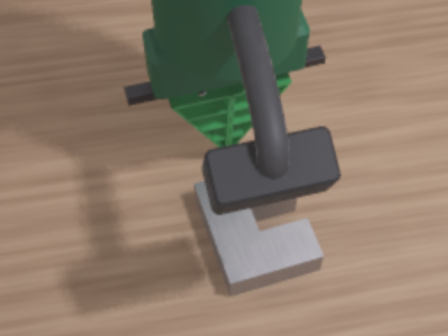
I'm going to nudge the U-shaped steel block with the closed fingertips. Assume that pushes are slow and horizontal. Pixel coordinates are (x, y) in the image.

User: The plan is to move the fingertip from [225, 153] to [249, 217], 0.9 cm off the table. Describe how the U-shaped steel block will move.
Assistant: It slides along with almost no turn.

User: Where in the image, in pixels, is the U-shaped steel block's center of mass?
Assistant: [254, 227]

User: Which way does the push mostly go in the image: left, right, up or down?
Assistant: down
